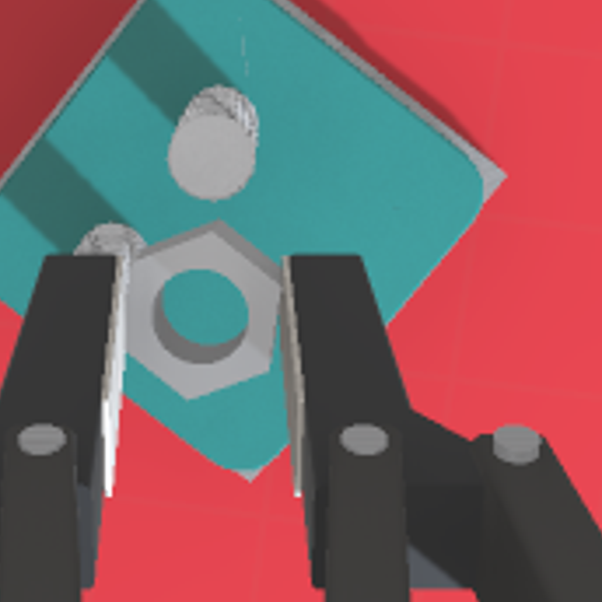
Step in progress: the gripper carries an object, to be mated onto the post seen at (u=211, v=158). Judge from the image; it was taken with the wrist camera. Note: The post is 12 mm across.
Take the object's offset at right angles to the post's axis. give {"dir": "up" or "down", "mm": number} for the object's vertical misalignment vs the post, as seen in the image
{"dir": "down", "mm": 18.8}
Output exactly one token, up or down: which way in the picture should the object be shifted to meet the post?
up
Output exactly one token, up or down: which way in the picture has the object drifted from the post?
down
